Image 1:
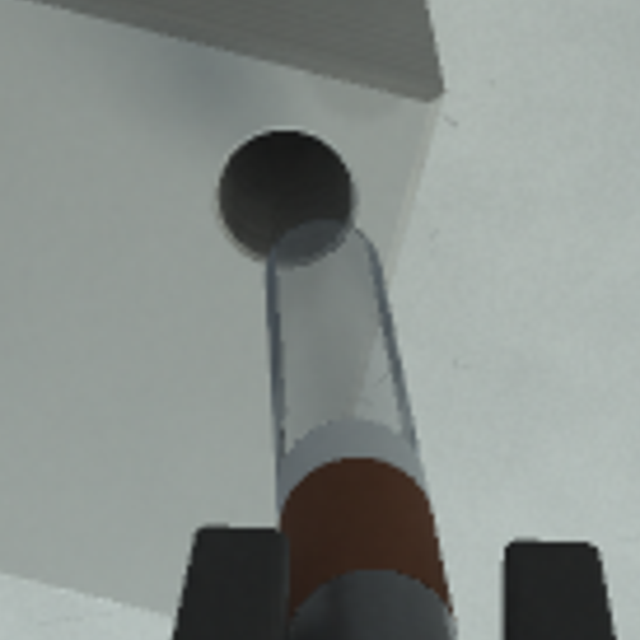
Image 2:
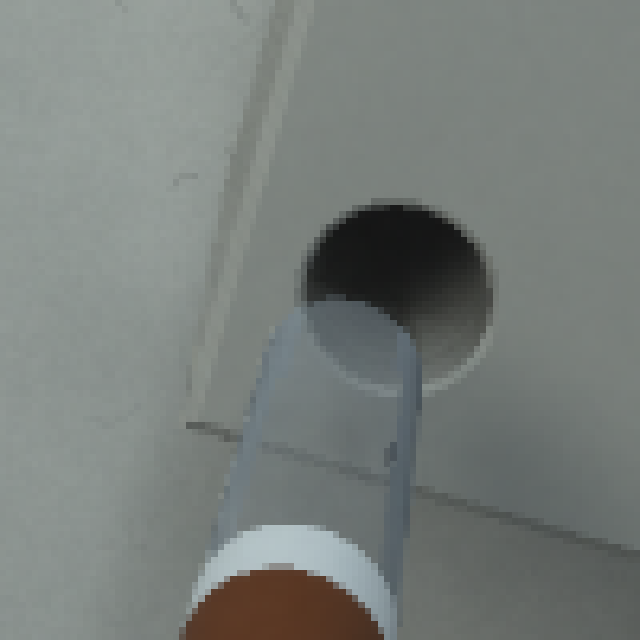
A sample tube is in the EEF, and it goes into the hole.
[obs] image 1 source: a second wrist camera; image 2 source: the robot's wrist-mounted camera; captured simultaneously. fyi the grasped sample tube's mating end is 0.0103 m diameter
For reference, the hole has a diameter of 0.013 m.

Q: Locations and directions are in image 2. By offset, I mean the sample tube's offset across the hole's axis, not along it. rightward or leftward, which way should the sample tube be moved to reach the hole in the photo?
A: rightward
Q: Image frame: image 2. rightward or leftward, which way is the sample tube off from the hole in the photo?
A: leftward
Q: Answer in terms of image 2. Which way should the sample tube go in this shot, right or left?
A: It should go right.
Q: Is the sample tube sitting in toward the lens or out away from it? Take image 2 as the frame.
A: in
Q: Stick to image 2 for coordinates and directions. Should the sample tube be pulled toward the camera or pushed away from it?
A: pushed
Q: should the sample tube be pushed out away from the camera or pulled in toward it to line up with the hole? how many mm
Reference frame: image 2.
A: pushed out away from the camera, 0.8 mm
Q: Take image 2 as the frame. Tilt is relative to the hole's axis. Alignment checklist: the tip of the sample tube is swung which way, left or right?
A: right
